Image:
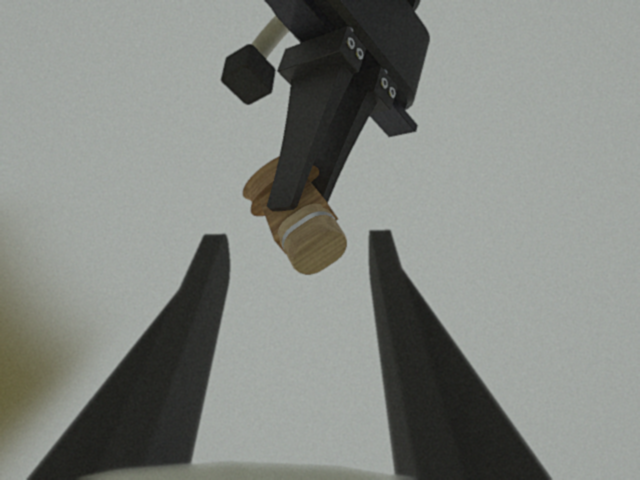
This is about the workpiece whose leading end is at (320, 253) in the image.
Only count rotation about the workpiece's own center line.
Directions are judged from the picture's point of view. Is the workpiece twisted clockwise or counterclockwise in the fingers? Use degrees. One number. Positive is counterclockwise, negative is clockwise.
-11.4

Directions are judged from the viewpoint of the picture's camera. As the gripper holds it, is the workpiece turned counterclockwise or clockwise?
Clockwise

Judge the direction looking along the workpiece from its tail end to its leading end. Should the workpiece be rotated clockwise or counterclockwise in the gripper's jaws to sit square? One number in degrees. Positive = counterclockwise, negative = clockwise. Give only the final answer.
-11.4
